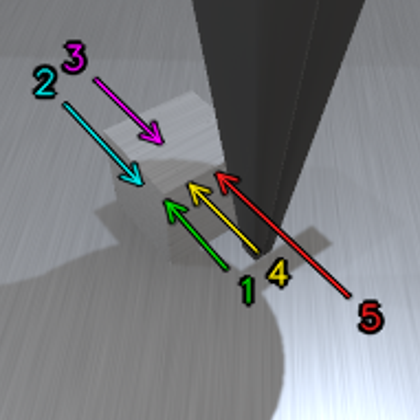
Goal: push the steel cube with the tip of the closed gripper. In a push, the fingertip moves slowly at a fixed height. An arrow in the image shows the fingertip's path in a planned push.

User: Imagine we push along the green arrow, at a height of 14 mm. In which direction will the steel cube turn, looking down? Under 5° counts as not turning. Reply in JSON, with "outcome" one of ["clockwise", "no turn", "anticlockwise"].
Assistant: {"outcome": "clockwise"}
